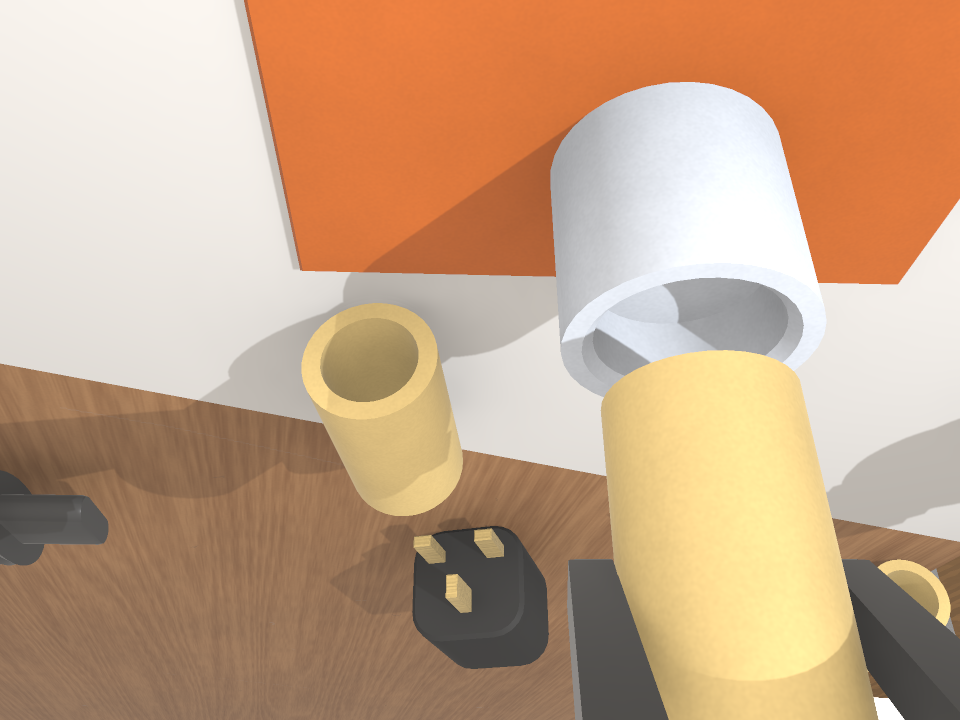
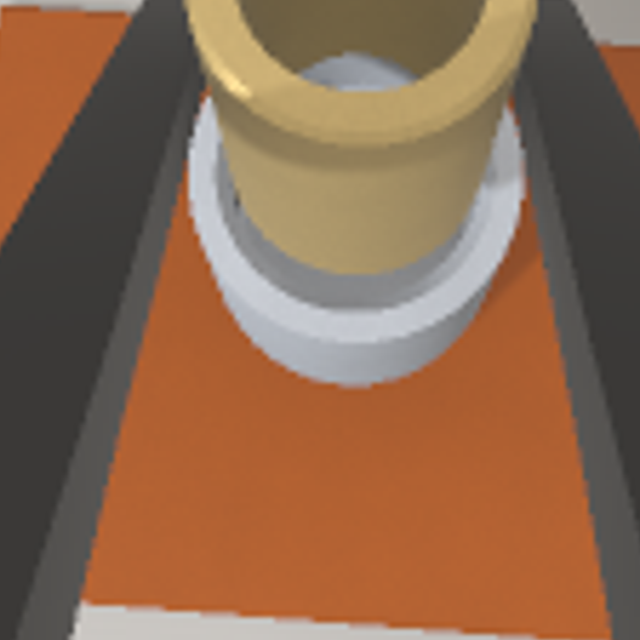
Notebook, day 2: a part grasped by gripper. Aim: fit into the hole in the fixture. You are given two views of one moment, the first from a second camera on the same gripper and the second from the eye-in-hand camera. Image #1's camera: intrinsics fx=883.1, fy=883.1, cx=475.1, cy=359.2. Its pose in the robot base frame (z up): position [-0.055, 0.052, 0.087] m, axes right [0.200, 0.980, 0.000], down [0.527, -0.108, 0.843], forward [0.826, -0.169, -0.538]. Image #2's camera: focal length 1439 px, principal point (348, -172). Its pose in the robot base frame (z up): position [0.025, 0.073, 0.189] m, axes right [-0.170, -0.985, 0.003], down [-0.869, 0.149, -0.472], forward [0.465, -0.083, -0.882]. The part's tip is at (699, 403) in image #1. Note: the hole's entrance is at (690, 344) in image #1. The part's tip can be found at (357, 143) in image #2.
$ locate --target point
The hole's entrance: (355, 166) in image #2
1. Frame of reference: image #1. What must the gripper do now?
It's lined up and straight, so push it straight in.
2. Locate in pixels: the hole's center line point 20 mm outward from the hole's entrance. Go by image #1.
(707, 451)
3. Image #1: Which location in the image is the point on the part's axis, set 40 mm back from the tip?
(739, 660)
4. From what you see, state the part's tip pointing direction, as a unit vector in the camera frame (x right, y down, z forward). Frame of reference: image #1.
[0.00, -0.84, 0.54]
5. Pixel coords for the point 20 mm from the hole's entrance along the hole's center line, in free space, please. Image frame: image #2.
(356, 121)
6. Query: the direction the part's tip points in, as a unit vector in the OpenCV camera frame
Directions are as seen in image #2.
[0.00, 0.47, 0.88]
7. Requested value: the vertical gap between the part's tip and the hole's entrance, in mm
11.5 mm
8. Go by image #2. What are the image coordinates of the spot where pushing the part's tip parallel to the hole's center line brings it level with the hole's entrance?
(356, 168)
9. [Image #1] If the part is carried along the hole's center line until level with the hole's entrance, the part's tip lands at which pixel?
(689, 343)
